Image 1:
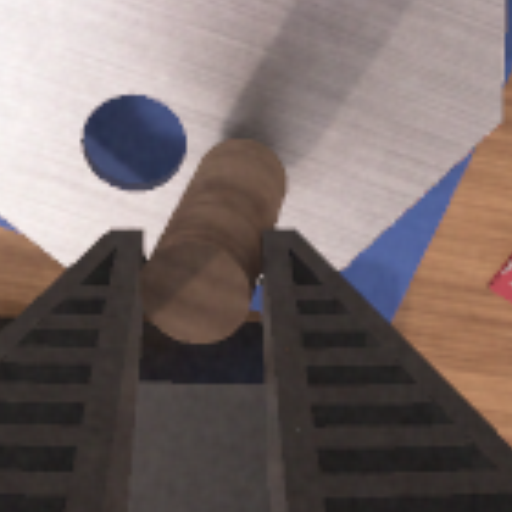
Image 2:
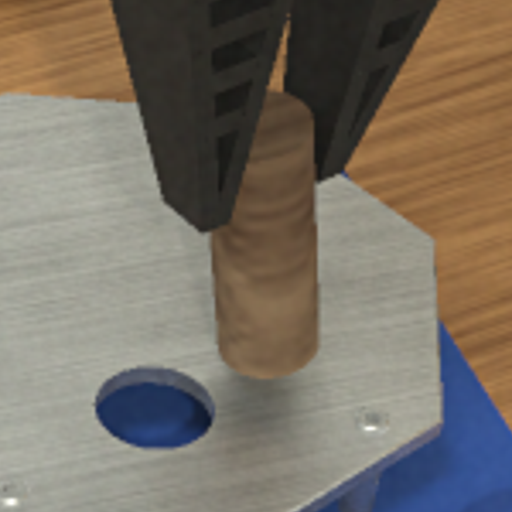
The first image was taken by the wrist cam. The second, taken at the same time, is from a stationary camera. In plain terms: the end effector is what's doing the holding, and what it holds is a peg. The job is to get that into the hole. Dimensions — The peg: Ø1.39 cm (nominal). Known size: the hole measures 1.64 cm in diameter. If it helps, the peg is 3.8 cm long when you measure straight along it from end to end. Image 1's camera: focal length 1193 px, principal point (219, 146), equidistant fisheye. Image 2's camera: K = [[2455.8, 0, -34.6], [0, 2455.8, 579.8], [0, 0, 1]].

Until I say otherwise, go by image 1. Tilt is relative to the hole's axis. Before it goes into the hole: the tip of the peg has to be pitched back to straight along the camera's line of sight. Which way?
Toward the lens
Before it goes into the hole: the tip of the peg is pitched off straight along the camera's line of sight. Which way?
Away from the lens
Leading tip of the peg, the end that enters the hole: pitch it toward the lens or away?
Toward the lens
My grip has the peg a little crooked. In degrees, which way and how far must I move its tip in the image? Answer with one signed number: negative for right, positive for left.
8.4°
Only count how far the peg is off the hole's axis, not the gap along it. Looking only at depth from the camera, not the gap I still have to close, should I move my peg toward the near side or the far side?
Toward the near side.
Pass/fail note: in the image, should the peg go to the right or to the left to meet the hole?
To the left
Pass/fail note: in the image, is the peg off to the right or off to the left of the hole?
Off to the right
